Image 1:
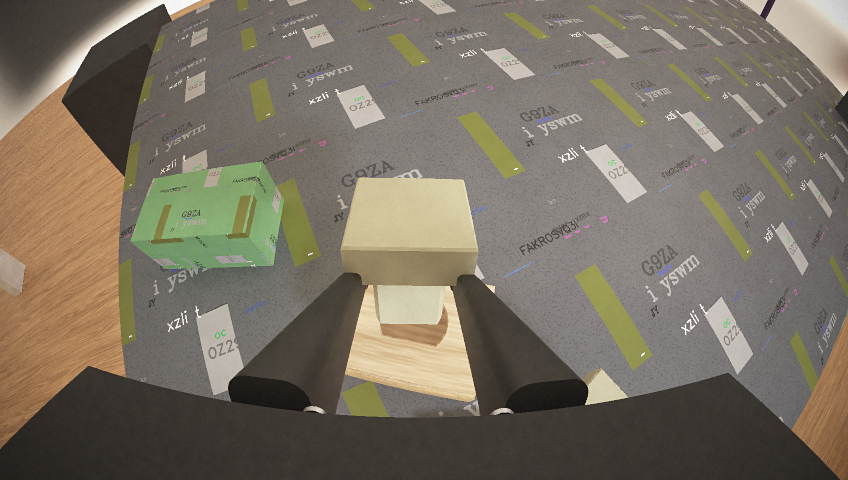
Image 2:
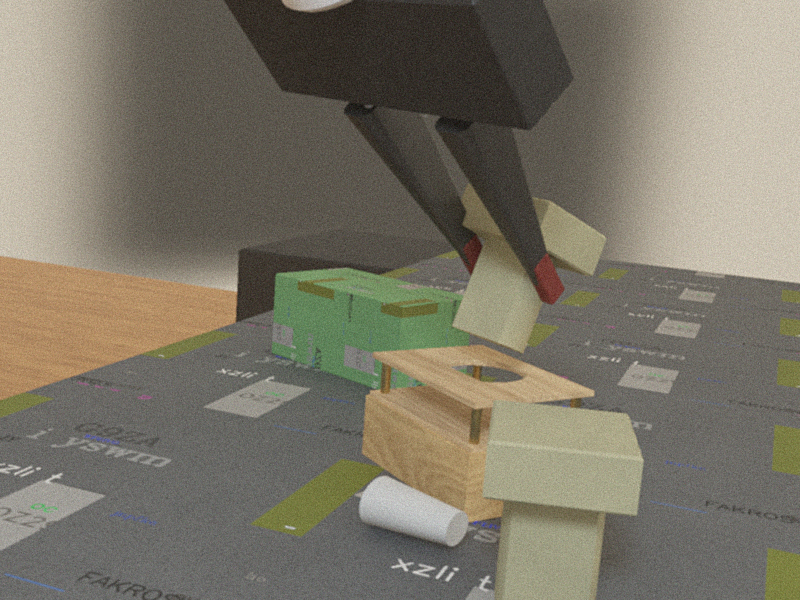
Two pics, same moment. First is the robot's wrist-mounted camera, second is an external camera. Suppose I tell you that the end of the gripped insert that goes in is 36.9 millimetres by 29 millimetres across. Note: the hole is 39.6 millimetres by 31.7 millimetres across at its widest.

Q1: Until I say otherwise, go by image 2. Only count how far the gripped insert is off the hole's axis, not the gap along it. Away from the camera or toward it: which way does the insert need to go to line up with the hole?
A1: toward

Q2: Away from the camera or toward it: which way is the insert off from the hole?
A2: away

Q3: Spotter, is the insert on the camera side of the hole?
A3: No

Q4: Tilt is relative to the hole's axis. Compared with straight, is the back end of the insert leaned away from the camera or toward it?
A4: Away from the camera

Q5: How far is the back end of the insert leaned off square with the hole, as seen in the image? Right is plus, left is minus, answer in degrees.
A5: 15.9°

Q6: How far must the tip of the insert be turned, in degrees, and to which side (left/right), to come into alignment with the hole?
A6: 15.9 degrees, right

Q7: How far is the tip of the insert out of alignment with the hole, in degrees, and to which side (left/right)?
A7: 15.9 degrees, left
